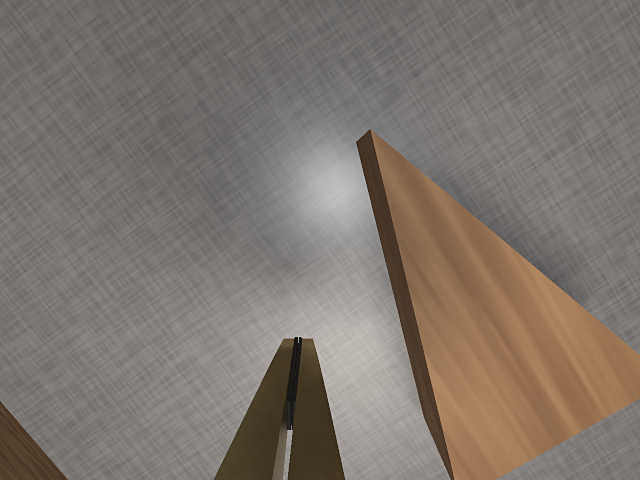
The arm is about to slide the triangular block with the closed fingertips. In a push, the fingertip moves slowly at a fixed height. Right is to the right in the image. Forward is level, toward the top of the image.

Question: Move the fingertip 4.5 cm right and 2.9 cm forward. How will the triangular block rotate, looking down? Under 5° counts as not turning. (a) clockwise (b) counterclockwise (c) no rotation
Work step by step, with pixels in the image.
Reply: The push goes from (298, 348) to (442, 260).
In the image, it goes mostly right.
The center of mass is at (475, 319). Projected to the push's height, it's at (486, 329).
The push's line passes above the center of mass.
Pushing right, above the center of mass, turns it clockwise.
Answer: a
